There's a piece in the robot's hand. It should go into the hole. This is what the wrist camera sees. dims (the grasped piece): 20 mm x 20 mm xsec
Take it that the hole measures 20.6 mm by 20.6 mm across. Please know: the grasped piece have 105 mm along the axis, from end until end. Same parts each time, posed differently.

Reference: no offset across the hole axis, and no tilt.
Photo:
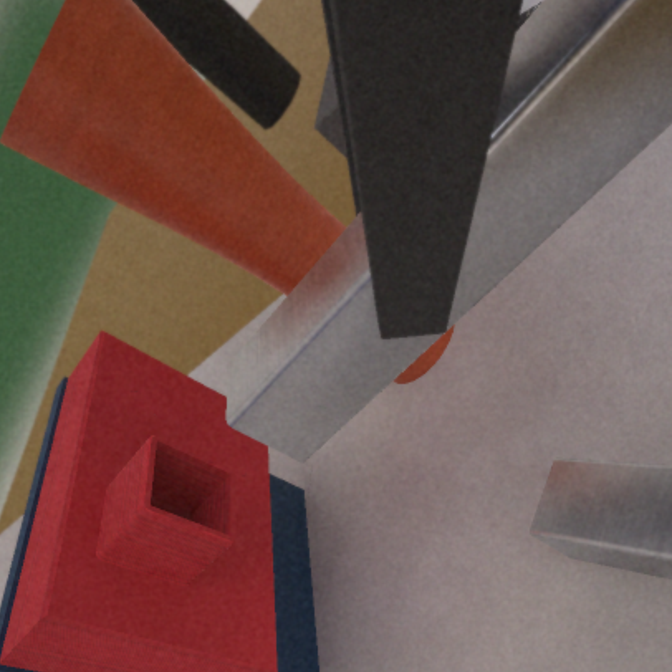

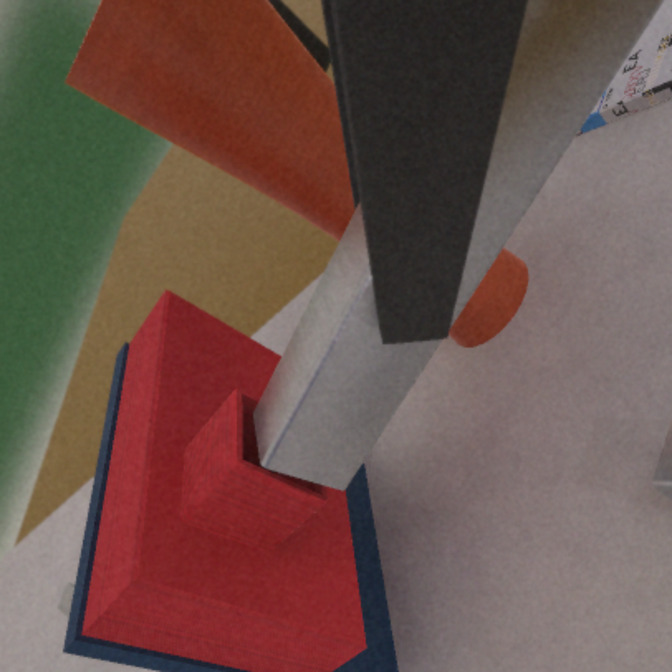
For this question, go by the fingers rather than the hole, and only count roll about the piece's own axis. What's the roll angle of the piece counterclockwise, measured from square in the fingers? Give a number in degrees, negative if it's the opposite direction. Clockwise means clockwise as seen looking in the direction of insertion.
1
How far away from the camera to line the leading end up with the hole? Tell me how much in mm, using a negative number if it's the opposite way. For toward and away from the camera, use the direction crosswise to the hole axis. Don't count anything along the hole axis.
2.5
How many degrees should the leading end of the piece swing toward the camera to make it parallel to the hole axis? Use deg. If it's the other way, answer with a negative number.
-2
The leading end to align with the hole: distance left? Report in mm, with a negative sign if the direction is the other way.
3.6
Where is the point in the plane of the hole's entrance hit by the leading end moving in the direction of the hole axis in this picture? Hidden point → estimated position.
(289, 460)
